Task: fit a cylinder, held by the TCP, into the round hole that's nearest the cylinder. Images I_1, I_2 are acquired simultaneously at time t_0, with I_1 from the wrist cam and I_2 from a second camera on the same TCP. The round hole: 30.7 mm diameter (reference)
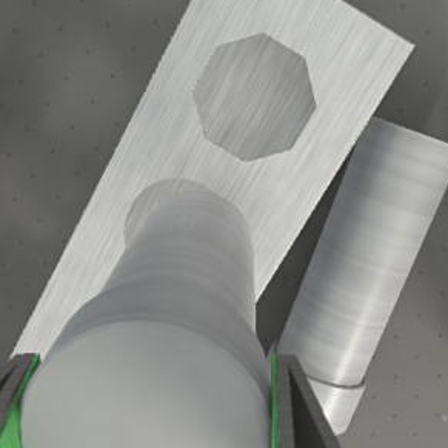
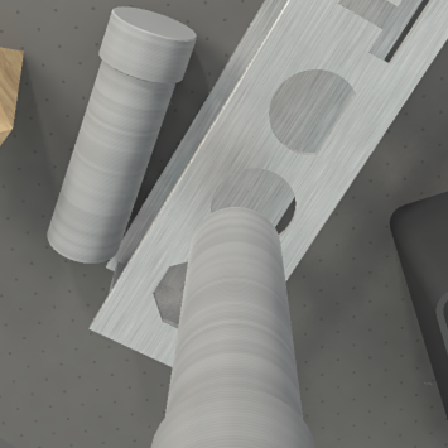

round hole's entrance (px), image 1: x=178, y=234
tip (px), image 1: x=195, y=249
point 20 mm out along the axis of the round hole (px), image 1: x=167, y=249
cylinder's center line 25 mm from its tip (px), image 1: x=186, y=279
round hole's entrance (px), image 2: x=253, y=208
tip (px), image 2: x=235, y=249
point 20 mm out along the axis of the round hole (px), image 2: x=258, y=239
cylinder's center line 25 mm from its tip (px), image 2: x=235, y=297
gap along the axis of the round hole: 23 mm
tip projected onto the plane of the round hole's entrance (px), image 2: x=233, y=211
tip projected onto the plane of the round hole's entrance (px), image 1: x=204, y=230
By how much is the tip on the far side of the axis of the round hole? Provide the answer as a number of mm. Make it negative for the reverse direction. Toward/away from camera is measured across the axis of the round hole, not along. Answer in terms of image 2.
0
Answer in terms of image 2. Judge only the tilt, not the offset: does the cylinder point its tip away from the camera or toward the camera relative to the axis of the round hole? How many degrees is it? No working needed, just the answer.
3 deg away
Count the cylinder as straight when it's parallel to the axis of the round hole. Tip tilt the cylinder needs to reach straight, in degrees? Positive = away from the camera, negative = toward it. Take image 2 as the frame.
-3°
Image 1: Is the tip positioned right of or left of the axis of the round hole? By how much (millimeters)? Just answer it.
7 mm right
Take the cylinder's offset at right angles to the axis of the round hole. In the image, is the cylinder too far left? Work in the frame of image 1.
No
